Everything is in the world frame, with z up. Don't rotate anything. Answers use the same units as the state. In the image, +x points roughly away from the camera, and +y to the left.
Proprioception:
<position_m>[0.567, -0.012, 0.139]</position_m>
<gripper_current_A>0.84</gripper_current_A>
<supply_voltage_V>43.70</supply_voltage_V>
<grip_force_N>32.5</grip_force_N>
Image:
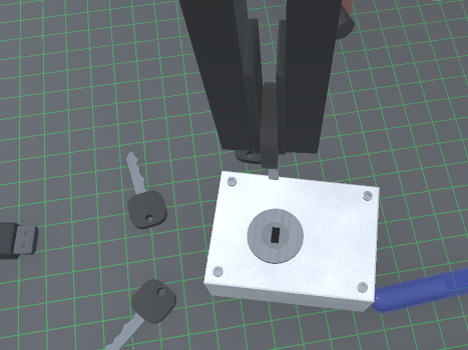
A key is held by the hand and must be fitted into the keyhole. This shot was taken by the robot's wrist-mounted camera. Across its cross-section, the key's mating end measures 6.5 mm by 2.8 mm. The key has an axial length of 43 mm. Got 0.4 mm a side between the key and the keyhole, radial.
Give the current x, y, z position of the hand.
[0.567, -0.012, 0.139]
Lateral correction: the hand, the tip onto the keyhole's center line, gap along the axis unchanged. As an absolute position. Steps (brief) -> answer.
Now at [0.567, -0.012, 0.139]
Move by [0.004, -0.001, 0.000]
x: 0.567 + 0.004 = 0.571
y: -0.012 - 0.001 = -0.013
z: 0.139 + 0.000 = 0.139
Final answer: [0.571, -0.013, 0.139]
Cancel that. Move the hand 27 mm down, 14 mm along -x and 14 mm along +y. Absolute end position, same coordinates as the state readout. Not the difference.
[0.553, 0.002, 0.112]
